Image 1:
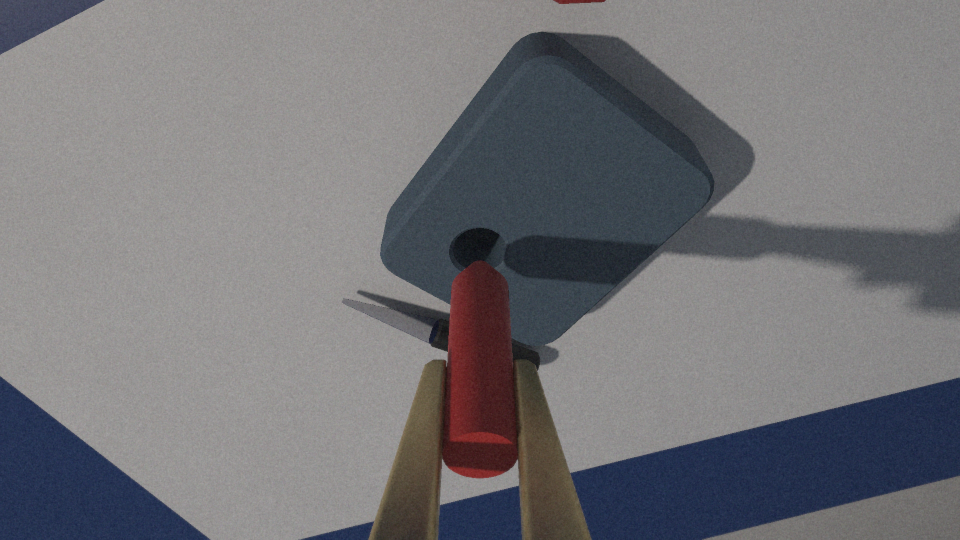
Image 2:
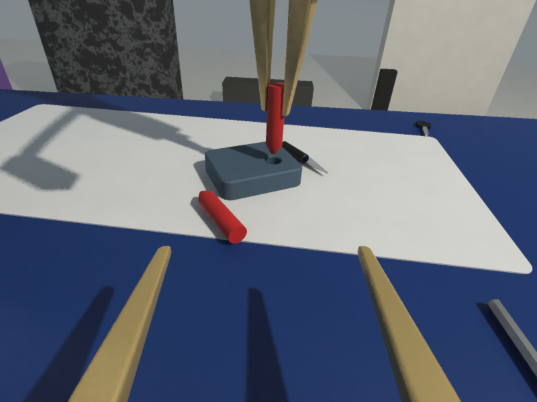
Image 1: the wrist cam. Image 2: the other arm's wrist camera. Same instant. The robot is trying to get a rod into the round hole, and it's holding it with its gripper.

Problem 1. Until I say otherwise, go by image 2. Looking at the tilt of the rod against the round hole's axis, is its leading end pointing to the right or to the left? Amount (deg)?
0°

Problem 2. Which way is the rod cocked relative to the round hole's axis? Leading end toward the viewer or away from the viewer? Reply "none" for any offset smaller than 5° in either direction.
none

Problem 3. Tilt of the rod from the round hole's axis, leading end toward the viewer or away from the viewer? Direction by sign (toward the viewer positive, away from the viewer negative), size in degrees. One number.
0
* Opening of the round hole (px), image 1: [479, 252]
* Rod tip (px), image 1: [480, 268]
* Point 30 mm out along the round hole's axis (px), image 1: [480, 319]
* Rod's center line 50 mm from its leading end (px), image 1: [480, 400]
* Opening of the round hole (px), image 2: [272, 159]
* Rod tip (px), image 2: [273, 152]
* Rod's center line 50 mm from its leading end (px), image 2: [276, 102]
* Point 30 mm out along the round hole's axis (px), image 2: [274, 131]
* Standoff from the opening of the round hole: 7.7 mm
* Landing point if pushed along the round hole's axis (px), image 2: [272, 159]
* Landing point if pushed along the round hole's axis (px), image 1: [479, 252]
